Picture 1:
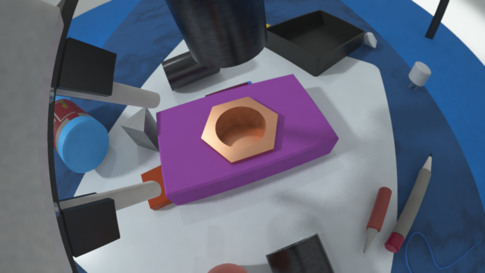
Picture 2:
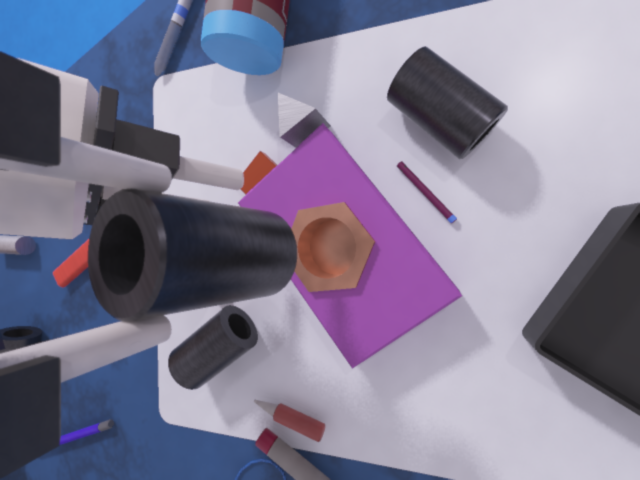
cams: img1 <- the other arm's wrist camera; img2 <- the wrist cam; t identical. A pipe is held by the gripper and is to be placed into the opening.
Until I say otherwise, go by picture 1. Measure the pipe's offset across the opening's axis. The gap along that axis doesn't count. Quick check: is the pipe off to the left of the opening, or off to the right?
It's off to the left.
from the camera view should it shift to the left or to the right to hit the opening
to the right
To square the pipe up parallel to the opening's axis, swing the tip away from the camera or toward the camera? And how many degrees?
9° toward
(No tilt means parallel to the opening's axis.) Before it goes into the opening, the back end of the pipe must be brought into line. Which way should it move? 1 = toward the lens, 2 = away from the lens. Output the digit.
2
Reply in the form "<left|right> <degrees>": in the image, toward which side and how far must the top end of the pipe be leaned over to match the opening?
right 7
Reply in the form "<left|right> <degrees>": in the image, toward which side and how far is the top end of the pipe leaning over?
left 7
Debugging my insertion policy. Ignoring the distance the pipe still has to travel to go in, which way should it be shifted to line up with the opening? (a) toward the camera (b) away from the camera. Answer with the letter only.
b
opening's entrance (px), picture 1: (240, 125)
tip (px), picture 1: (227, 39)
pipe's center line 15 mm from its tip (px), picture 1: (221, 16)
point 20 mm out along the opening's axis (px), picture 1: (238, 109)
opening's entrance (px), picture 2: (326, 247)
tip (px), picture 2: (261, 253)
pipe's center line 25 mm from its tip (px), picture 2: (220, 253)
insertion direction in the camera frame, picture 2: [0.32, 0.00, 0.95]
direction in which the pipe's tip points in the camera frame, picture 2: [0.50, 0.04, 0.86]
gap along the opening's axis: 81 mm
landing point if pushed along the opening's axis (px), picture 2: (318, 248)
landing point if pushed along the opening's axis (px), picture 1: (238, 131)
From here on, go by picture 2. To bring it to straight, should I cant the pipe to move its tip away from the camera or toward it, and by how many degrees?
Tip away from the camera, 11°
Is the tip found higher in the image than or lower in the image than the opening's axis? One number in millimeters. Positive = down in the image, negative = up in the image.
0
